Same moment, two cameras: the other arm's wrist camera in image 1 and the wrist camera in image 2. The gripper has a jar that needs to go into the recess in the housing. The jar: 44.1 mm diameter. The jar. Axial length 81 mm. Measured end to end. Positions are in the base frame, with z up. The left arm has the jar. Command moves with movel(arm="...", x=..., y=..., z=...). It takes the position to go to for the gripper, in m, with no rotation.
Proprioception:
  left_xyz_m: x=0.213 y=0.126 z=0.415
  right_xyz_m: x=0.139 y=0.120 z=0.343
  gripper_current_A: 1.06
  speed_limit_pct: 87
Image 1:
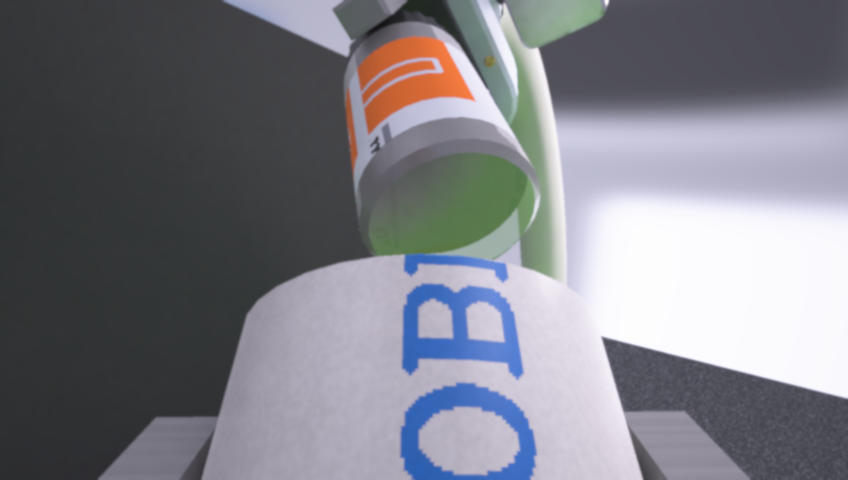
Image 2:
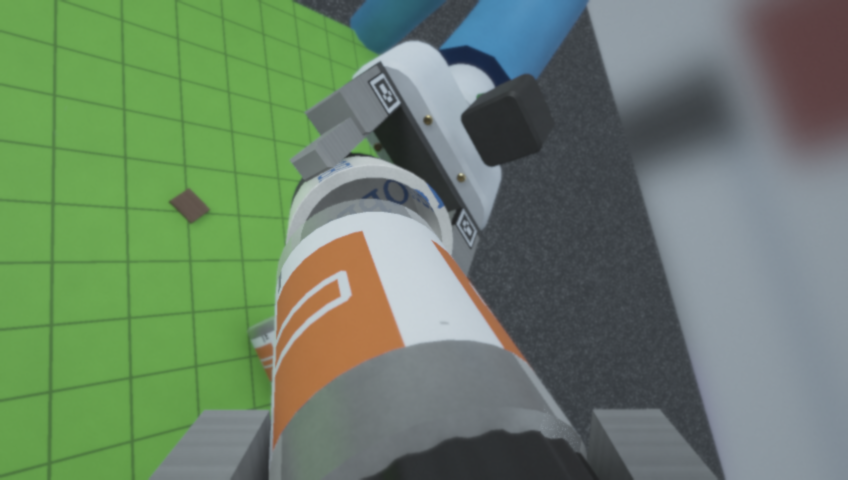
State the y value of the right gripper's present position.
0.120 m
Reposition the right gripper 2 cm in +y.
movel(arm="right", x=0.139, y=0.140, z=0.343)
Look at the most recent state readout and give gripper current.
1.06 A
